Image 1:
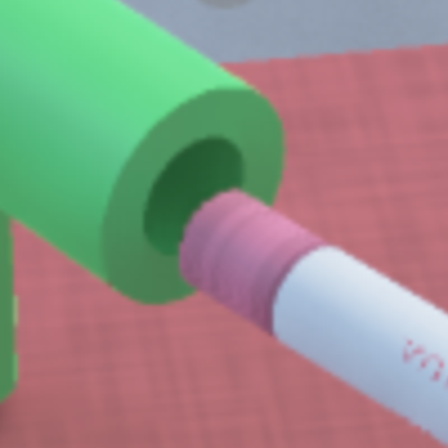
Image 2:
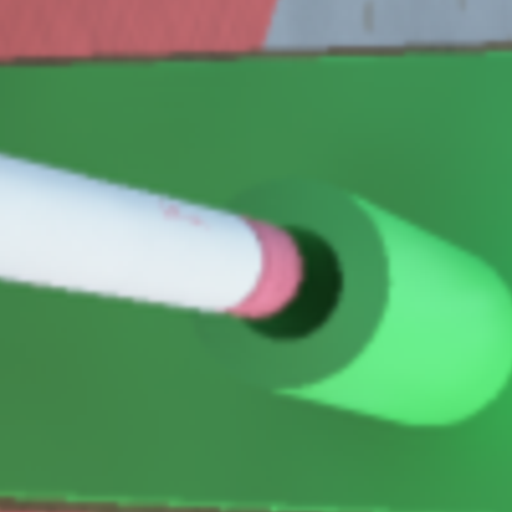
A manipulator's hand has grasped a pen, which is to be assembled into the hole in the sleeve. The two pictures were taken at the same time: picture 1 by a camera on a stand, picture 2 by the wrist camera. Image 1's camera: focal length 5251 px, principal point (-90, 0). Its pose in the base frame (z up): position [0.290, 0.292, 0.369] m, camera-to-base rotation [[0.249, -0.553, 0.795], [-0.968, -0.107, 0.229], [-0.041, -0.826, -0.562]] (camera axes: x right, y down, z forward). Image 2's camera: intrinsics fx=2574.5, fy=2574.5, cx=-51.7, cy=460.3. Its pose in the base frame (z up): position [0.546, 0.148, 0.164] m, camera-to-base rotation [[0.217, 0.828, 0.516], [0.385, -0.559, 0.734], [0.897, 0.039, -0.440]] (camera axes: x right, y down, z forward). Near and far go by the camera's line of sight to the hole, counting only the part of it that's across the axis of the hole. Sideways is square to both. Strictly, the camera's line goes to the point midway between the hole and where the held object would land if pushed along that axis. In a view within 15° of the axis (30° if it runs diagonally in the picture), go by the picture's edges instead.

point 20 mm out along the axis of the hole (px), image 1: (336, 292)
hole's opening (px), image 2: (286, 283)
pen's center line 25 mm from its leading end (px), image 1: (401, 351)
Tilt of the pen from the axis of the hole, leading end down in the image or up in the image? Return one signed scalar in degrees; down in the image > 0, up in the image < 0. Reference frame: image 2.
-3
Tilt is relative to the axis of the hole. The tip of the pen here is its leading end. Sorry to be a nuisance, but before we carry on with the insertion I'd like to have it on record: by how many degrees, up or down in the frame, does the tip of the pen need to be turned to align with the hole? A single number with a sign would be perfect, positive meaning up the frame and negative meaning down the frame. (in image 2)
-3°
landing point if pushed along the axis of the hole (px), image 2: (268, 273)
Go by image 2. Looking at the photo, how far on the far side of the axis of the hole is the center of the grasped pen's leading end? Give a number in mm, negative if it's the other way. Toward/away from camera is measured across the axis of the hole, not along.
2
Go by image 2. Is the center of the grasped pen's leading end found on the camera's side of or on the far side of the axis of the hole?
far side
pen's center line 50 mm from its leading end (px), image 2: (73, 232)
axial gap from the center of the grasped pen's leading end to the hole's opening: 3 mm
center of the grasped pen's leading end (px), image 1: (210, 234)
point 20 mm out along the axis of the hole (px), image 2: (223, 260)
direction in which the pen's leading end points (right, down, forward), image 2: [0.44, 0.00, 0.90]
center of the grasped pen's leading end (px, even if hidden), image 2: (258, 270)
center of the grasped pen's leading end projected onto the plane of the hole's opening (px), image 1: (186, 218)
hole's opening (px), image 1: (194, 196)
